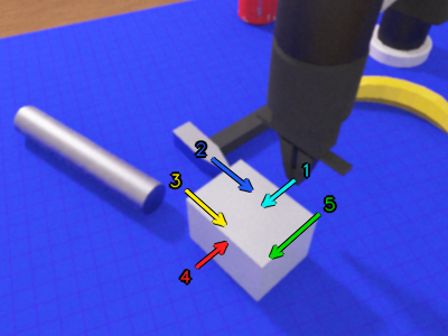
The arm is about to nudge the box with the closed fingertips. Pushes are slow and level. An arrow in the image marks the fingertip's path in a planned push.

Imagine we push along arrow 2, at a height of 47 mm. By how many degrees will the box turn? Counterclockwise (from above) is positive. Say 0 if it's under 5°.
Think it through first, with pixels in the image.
The push goes from (213, 159) to (250, 189).
In the image, it goes mostly right.
The center of mass is at (248, 228). Projected to the push's height, it's at (249, 220).
The push's line passes above the center of mass.
Pushing right, above the center of mass, turns it clockwise.
Answer: -18
